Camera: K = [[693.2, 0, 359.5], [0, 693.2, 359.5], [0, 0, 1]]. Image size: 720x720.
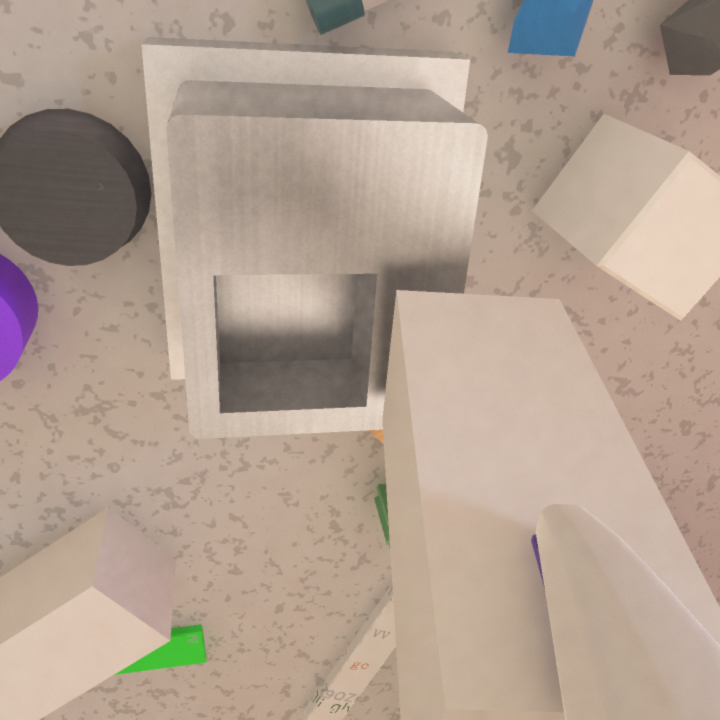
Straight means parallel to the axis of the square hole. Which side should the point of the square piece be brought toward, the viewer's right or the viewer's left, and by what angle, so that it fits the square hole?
The viewer's left, 9.5°
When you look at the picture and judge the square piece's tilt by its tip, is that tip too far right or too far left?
The tip is too far right.
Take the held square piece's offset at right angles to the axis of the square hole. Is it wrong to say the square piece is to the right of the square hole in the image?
No
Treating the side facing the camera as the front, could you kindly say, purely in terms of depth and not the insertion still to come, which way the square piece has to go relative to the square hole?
Toward the front
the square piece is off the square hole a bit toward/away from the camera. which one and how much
away, 16.1 mm
